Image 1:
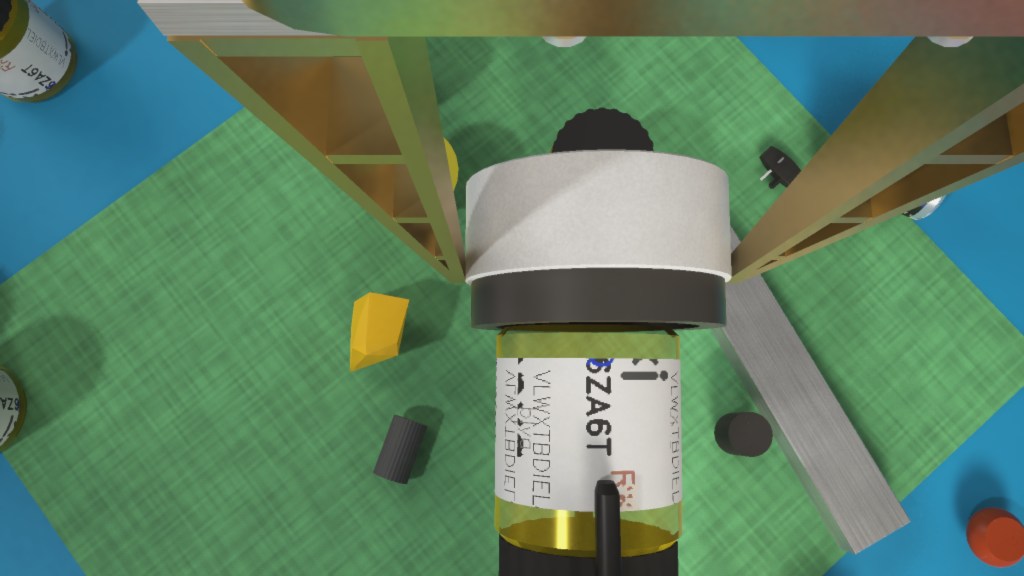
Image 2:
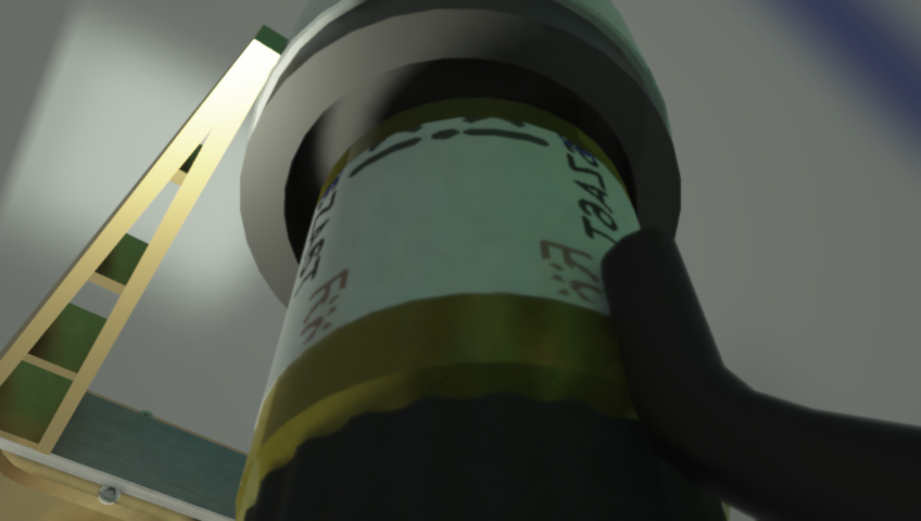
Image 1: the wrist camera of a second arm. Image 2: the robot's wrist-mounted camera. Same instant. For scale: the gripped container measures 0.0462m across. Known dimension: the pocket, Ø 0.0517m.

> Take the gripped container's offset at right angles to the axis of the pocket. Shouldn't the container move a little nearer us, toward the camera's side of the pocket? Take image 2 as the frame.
Yes

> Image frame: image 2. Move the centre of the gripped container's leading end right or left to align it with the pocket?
left

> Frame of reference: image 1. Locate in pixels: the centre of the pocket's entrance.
(596, 327)

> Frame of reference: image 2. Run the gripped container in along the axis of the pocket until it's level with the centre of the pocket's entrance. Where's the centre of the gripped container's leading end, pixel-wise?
(473, 235)

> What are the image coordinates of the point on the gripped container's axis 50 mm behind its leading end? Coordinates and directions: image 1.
(587, 529)

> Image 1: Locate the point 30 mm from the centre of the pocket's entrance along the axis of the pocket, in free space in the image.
(597, 446)

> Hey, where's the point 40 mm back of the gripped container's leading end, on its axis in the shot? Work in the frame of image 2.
(480, 456)

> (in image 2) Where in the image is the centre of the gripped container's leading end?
(473, 236)

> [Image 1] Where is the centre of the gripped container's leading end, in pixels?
(587, 328)

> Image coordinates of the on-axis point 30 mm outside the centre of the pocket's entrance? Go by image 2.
(461, 372)

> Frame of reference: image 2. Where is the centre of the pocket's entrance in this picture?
(461, 226)

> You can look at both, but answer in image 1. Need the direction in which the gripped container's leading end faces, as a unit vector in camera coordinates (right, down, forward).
[0.01, -0.99, 0.10]

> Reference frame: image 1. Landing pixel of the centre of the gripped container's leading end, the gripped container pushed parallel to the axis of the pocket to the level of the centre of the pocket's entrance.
(587, 327)

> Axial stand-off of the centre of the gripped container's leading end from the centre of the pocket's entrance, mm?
0.3 mm

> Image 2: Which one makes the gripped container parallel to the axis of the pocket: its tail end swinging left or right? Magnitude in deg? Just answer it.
0°

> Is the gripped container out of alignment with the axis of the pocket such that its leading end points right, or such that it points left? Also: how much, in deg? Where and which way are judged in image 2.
0°

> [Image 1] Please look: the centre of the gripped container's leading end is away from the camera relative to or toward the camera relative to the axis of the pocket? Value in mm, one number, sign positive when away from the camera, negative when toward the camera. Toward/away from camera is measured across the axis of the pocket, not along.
-0.5

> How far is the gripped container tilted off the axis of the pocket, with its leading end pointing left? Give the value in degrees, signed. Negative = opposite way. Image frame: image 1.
0

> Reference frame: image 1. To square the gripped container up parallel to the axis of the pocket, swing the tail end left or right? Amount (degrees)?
0°
